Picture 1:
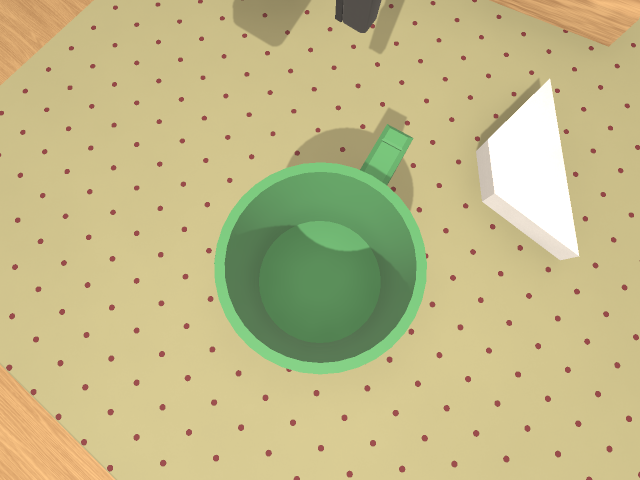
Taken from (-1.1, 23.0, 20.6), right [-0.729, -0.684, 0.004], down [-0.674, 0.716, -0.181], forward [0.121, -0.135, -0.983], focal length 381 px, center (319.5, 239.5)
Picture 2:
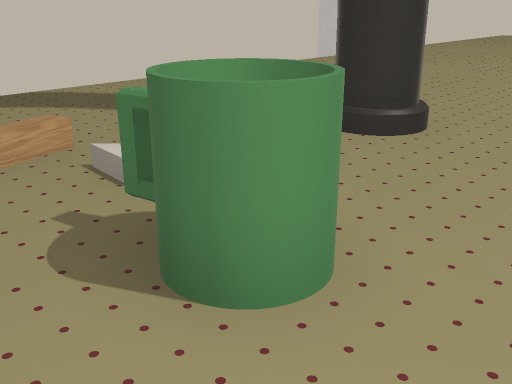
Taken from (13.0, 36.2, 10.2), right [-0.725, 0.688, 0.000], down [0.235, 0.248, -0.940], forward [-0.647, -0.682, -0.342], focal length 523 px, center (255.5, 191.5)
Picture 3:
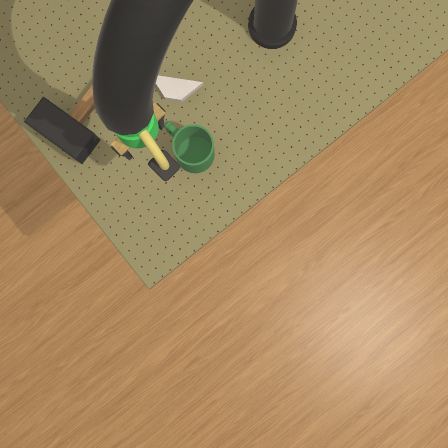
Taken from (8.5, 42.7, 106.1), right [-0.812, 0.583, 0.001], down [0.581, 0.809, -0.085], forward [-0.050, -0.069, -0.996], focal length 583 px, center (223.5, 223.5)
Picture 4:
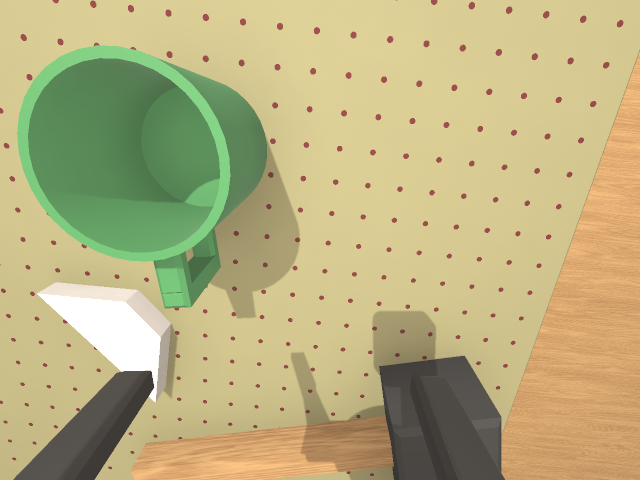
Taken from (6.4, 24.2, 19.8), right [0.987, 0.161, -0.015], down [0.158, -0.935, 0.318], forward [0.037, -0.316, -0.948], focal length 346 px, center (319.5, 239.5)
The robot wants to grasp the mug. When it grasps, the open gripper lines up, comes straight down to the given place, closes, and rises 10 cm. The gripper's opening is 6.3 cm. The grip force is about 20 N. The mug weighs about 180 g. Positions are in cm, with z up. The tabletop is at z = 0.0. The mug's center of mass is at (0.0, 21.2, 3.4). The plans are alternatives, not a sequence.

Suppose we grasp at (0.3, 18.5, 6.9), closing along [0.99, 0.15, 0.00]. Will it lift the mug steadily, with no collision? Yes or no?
No

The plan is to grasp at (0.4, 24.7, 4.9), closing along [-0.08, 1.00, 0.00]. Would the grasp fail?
No

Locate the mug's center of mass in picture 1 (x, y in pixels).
(326, 263)
